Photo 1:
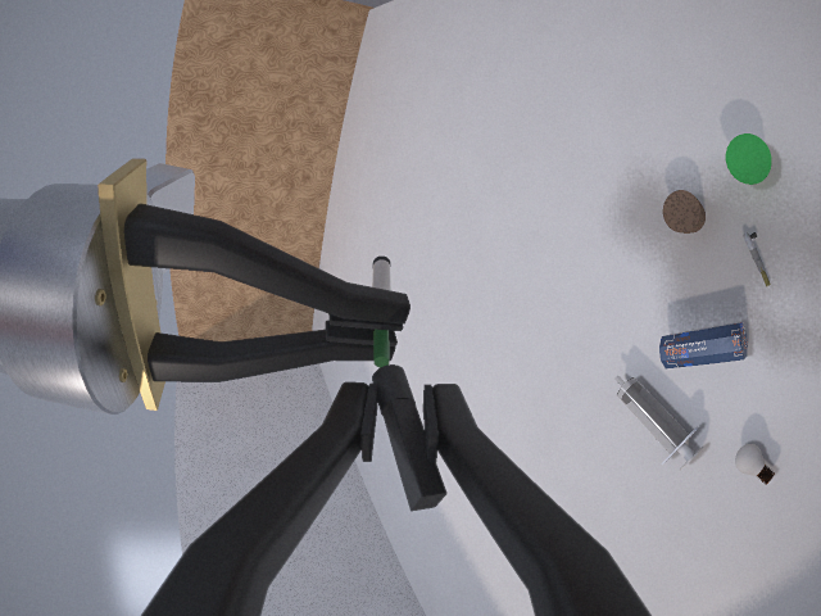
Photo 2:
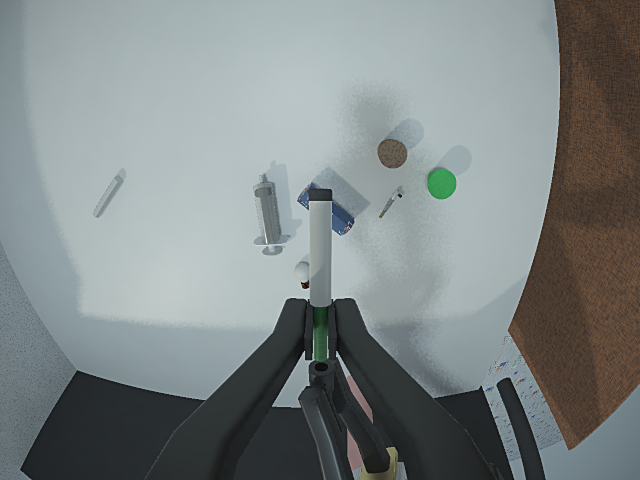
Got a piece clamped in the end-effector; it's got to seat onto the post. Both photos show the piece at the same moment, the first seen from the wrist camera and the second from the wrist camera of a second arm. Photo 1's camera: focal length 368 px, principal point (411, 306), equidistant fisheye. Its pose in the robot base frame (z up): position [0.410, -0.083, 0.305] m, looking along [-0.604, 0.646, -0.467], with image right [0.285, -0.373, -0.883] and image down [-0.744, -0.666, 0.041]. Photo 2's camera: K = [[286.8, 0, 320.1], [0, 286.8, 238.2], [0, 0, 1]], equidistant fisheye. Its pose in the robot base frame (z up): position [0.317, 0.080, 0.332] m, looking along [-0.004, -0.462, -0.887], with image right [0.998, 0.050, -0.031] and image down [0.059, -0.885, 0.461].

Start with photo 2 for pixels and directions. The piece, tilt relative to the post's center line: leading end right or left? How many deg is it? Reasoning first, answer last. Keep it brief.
Leading end at (321, 366)
10 mm back along its center line: (321, 382)
If it were straight, that would be at (321, 385)
The difference has a component of 0.4 px right
At about 2.29 px/mm, that's 0.4 / 2.29 = 0.2 mm
Its back end leans asin(0.2 / 10) = 1° that way, so its leading end points left
Final answer: 1° left
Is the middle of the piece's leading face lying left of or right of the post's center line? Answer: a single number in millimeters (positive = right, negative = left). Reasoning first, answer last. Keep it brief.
Leading end at (321, 366), post at (320, 357)
Gap along the axis ≈ 5.8 mm
Pushed straight on, it lands at (321, 355)
Its miss has a component of 0.8 px right
Scale that way ≈ 2.45 px/mm
Offset = 0.8 / 2.45 = 0.3 mm
Final answer: 0.3
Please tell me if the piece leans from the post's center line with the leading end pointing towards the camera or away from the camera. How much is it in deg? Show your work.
Leading end at (321, 366)
10 mm back along its center line: (321, 382)
If it were straight, that would be at (321, 385)
The difference has a component of 2.7 px away from the camera
At about 1.3 px/mm, that's 2.7 / 1.3 = 2.1 mm
Its back end leans asin(2.1 / 10) = 12° that way, so its leading end points towards the camera
Final answer: 12° towards
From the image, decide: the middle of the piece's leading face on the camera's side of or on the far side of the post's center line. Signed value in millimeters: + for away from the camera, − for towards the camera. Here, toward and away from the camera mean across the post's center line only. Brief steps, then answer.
Photo 2: leading end at (321, 366), post at (320, 357)
Photo 1: leading end at (388, 375), post at (381, 362)
Let g be the gap along the axis, d the offset away from photo 2's camera, and s the offset to the right in photo 2
s ≈ 0.3 mm
In photo 2 it looks 3.9 mm out along the axis: 0.85 g - 0.52 d = 3.9
In photo 1 it looks 2.1 mm across the axis (right is positive): 0.97 d + 0.24 s = 2.1
Solving: g = 5.9 mm, d = 2.1 mm
Final answer: 2.1
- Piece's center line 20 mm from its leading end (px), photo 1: (403, 425)
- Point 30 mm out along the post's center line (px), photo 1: (382, 437)
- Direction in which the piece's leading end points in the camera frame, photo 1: [-0.26, -0.61, 0.75]
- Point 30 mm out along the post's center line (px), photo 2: (320, 411)
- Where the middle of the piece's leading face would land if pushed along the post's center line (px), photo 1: (387, 362)
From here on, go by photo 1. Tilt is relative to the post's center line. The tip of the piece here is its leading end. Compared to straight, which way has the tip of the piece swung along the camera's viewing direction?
Toward the camera
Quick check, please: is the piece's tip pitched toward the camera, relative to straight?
Yes
